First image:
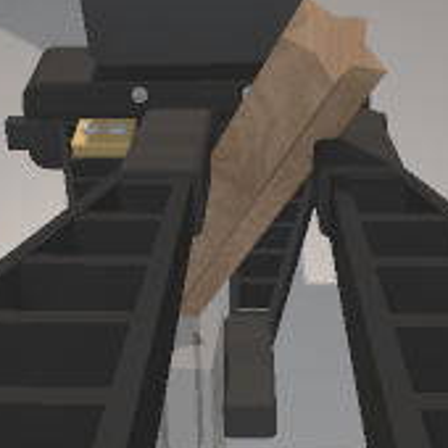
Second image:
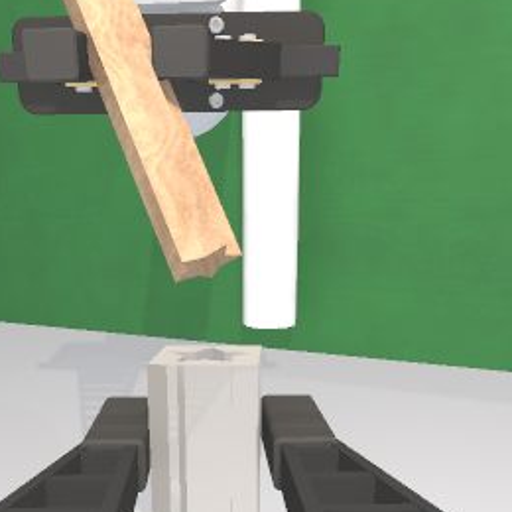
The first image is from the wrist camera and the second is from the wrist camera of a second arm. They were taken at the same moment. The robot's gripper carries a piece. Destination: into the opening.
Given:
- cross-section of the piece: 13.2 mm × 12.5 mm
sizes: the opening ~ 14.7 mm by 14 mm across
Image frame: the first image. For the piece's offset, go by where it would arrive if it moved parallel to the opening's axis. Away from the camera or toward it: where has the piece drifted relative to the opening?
Toward it
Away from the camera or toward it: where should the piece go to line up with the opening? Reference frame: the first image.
Away from it
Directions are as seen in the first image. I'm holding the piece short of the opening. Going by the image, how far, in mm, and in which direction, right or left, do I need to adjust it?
0.9 mm, right
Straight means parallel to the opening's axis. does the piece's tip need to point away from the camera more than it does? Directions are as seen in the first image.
no
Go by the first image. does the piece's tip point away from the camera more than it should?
yes
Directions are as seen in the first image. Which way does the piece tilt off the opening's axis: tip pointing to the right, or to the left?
Left
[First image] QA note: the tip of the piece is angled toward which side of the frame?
Left
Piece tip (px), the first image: (164, 297)
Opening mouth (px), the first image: (171, 332)
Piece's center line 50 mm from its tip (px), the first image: (271, 136)
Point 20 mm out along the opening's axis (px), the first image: (166, 246)
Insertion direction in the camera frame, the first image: [0.02, 0.87, 0.49]
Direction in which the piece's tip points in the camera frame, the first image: [-0.32, 0.54, 0.77]
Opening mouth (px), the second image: (208, 354)
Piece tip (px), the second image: (207, 264)
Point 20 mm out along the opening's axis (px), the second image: (206, 235)
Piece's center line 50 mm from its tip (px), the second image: (114, 36)
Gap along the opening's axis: 14.9 mm
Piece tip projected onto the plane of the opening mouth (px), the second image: (208, 346)
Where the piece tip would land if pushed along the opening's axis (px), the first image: (167, 362)
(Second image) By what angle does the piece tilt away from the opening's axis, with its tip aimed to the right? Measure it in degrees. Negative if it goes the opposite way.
20
